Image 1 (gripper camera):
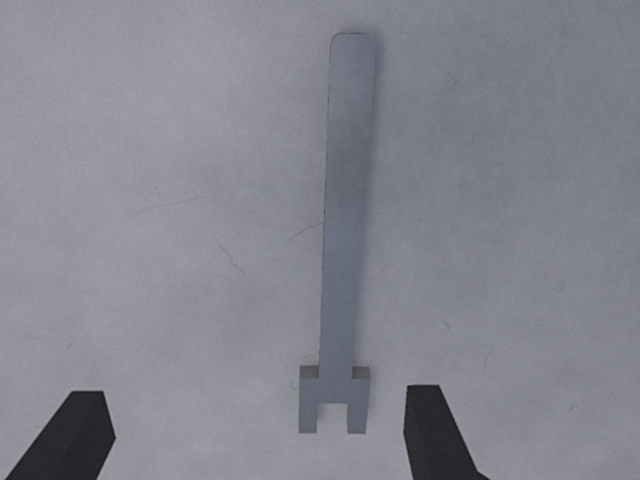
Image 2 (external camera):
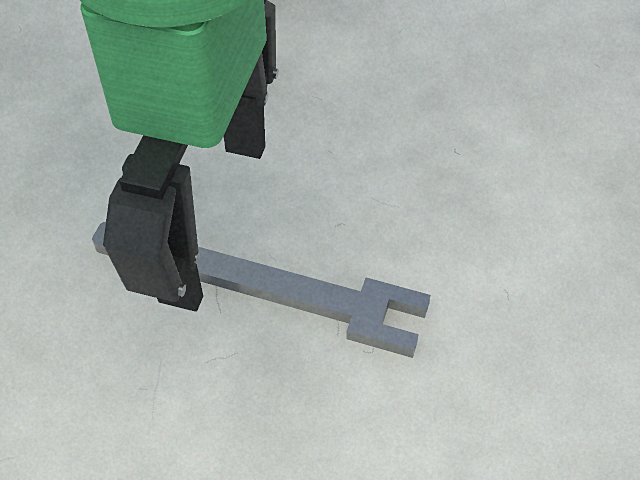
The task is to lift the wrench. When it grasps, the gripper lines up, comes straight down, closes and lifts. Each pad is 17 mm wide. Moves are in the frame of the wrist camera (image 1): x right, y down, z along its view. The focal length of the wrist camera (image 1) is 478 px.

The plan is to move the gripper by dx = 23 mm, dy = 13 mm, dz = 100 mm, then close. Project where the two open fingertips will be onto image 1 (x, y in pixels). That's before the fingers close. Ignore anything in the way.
[252, 364] and [415, 362]

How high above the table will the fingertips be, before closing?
5 mm

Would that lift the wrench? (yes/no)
yes

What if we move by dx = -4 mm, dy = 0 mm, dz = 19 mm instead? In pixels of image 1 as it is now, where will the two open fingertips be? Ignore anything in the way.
[123, 392] and [379, 388]

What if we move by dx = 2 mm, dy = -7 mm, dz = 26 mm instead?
[153, 362] and [395, 358]

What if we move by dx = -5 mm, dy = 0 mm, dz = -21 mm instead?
[41, 452] and [398, 446]

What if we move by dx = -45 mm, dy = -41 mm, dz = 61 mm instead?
[63, 251] and [260, 248]
